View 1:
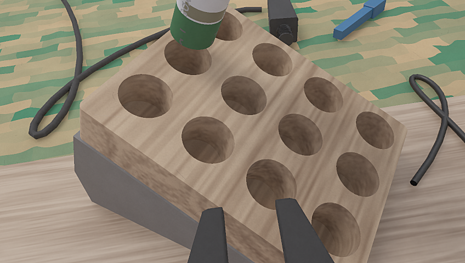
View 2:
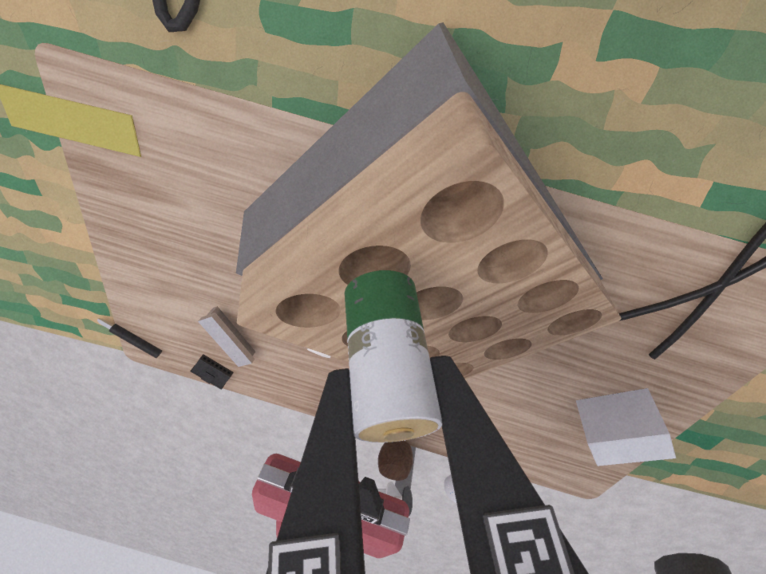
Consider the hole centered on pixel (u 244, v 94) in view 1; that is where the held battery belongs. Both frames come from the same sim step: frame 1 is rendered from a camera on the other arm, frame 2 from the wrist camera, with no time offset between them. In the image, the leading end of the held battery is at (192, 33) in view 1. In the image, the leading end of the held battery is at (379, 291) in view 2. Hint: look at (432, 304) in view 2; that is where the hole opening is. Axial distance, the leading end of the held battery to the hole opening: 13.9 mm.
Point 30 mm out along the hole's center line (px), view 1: (263, 61)
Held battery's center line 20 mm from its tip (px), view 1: (201, 5)
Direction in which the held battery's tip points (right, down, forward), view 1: [-0.33, 0.52, 0.79]
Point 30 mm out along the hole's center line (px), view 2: (445, 363)
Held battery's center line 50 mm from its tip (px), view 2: (398, 431)
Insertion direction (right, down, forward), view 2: [-0.11, -0.82, 0.56]
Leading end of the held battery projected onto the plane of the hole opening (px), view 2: (375, 261)
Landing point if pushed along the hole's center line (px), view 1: (187, 49)
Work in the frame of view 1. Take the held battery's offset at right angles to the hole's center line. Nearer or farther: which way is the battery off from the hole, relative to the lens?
Farther
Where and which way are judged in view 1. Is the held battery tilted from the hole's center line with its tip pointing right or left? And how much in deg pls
0°
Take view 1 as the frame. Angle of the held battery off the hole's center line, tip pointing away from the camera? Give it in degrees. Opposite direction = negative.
0
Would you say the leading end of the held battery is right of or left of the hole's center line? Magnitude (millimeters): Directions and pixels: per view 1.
Left, 42 mm
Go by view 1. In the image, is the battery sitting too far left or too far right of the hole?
Left
